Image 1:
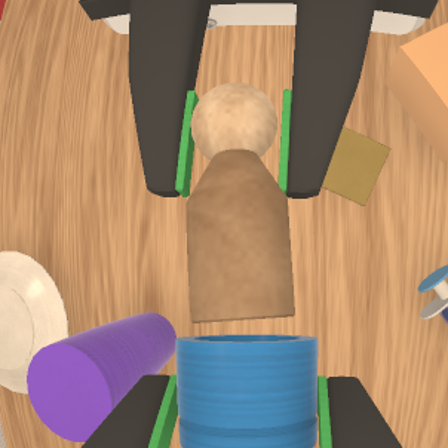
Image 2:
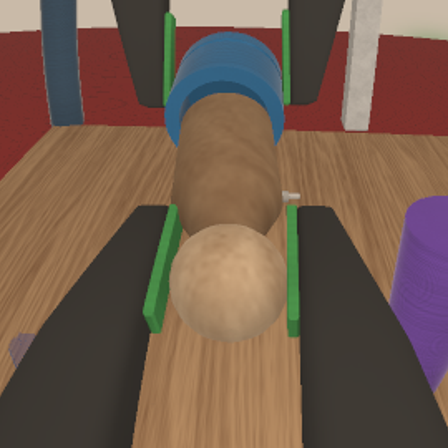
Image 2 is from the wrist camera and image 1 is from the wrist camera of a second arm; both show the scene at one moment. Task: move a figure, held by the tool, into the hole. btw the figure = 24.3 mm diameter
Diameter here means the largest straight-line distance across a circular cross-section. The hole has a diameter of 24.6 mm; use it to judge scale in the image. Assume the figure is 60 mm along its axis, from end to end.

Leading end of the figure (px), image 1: (243, 319)
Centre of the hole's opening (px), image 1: (246, 338)
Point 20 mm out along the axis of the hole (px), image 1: (246, 251)
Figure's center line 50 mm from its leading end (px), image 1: (234, 121)
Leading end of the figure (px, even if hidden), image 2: (226, 131)
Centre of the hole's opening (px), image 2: (223, 121)
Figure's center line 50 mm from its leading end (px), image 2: (229, 287)
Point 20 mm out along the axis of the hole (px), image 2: (218, 167)
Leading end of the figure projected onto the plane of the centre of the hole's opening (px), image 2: (227, 123)
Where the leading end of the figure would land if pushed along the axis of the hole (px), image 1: (243, 337)
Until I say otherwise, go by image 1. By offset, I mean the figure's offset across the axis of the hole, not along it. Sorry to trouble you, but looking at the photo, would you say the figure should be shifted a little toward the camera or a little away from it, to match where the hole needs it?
toward
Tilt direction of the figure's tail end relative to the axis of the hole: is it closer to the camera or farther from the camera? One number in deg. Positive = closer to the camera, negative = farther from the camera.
-1
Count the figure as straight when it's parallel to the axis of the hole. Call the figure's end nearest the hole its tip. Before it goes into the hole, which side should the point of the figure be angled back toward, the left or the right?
It should be angled back toward the left.
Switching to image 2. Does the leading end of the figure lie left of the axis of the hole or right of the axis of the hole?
Right
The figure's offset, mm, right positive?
1.0 mm
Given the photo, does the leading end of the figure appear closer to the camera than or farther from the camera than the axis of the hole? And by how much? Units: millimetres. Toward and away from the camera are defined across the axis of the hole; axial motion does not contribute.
Farther, 0.6 mm
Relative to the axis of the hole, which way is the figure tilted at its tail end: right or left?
Right
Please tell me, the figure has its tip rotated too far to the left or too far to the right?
Too far to the left.
